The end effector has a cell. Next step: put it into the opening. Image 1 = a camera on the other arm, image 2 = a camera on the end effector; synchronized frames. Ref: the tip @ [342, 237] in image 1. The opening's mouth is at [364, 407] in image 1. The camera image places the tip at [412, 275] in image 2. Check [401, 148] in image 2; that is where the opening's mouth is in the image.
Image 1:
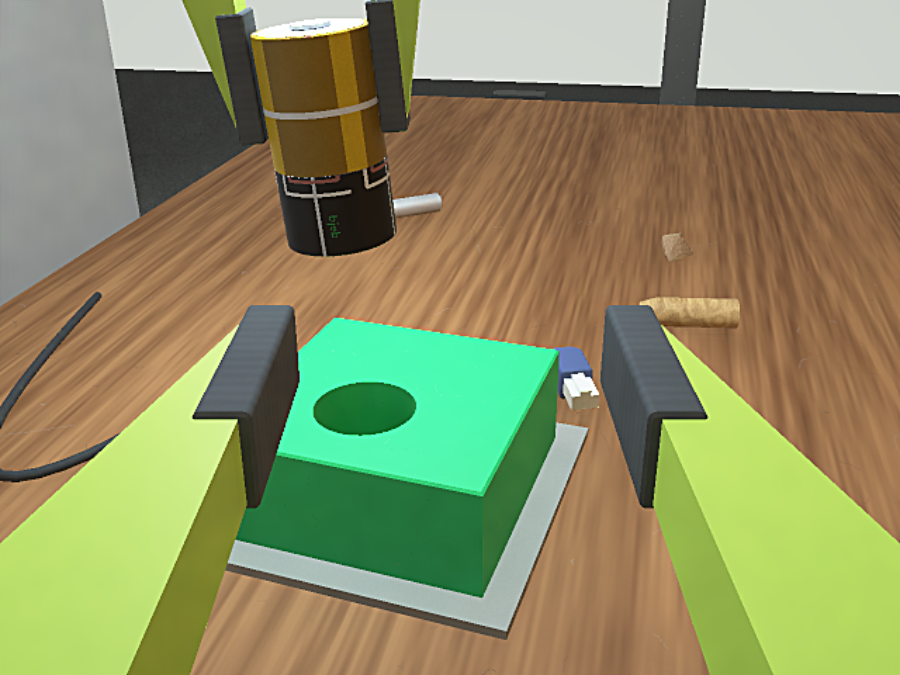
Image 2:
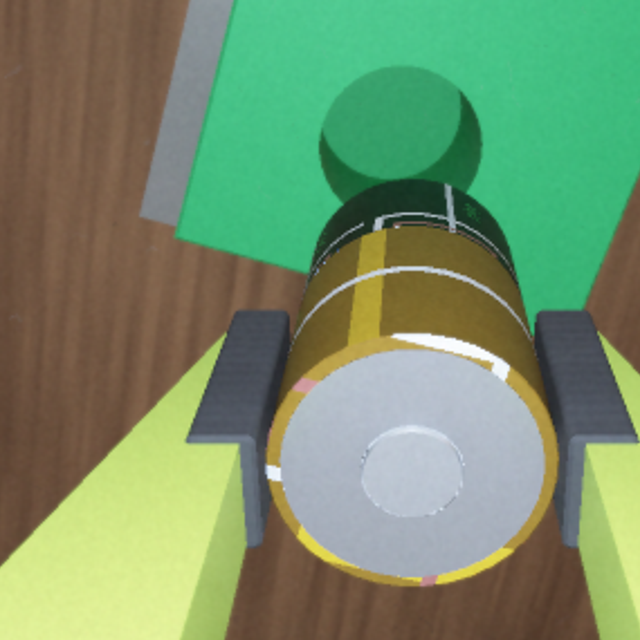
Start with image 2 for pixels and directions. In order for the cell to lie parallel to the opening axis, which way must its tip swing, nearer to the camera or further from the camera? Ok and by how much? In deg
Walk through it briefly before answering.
Tip at [412, 275]
50 mm back along its center line: [412, 422]
If it were straight, that would be at [445, 422]
The difference has a component of 7.7 px nearer to the camera
At about 7.18 px/mm, that's 7.7 / 7.18 = 1.1 mm
Its back end leans asin(1.1 / 50) = 1° that way, so its tip points further from the camera
Final answer: 1 deg nearer

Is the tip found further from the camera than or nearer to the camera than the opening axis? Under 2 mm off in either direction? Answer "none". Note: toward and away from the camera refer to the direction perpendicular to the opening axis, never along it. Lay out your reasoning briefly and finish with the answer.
Image 2: tip at [412, 275], opening at [401, 148]
Image 1: tip at [342, 237], opening at [364, 407]
Let g be the gap along the axis, d the offset away from image 2's camera, and s the offset to the right in image 2
s ≈ -3.8 mm
In image 2 it looks 20.2 mm out along the axis: 0.26 g + 0.97 d + 0.03 s = 20.2
In image 1 it looks 51.8 mm out along the axis: 0.86 g - 0.51 d + 0.05 s = 51.8
Solving: g = 62.9 mm, d = 4.1 mm
Final answer: further

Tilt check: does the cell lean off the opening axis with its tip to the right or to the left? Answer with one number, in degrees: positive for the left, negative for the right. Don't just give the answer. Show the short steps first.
Tip at [412, 275]
50 mm back along its center line: [412, 422]
If it were straight, that would be at [445, 422]
The difference has a component of 32.0 px to the left
At about 8.23 px/mm, that's 32.0 / 8.23 = 3.9 mm
Its back end leans asin(3.9 / 50) = 4° that way, so its tip points to the right
Final answer: -4
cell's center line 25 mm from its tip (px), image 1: [330, 156]
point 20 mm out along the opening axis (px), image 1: [361, 355]
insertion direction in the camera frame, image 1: [0.01, 0.89, 0.45]
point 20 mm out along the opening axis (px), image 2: [408, 173]
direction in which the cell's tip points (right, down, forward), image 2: [0.00, -0.42, 0.91]
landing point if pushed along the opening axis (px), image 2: [388, 171]
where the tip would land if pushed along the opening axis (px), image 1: [355, 415]

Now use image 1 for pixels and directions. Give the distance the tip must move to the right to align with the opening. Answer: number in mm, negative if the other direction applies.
3.4

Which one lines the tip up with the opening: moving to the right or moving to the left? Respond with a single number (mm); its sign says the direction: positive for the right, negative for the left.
3.4

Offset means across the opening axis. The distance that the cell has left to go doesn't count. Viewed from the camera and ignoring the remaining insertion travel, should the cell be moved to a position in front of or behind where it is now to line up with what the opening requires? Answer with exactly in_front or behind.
behind

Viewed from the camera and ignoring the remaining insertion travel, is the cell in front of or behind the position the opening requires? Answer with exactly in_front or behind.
in_front
